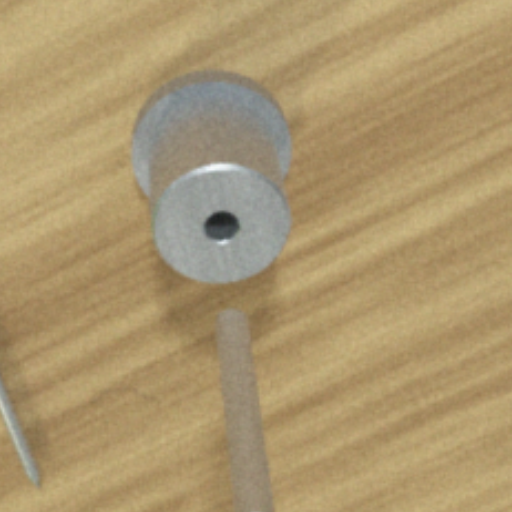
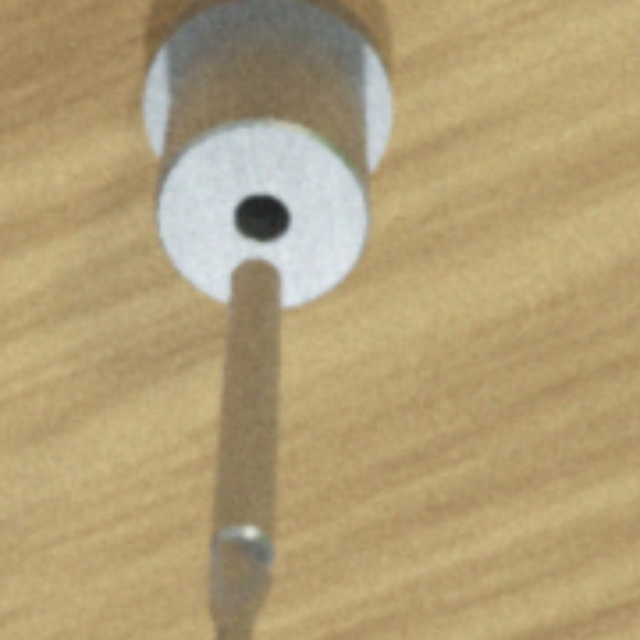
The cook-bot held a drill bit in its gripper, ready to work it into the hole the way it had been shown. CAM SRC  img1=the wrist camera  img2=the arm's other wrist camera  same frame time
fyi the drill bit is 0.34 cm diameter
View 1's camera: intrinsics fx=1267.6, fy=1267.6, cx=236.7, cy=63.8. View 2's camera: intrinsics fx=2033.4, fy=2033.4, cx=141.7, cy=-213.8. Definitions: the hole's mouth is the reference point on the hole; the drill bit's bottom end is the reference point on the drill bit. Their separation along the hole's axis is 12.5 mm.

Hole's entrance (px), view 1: x=221, y=227
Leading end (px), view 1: x=231, y=319
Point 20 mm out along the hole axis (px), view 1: x=236, y=341
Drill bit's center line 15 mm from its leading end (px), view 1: x=243, y=423
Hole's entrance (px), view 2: x=261, y=219
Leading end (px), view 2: x=256, y=278
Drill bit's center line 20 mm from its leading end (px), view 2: x=246, y=467
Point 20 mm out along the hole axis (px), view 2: x=253, y=387
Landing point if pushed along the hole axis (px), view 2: x=261, y=180
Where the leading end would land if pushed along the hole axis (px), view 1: x=222, y=250

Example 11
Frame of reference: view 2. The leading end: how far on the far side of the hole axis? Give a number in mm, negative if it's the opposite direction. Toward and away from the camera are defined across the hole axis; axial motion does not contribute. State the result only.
-3.1

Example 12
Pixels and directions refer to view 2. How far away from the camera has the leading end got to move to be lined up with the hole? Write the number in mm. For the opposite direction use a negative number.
+3.1

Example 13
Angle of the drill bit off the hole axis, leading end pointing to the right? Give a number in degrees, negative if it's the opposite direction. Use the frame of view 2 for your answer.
0

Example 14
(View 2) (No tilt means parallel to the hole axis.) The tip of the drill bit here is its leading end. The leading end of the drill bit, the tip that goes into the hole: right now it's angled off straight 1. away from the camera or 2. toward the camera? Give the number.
1
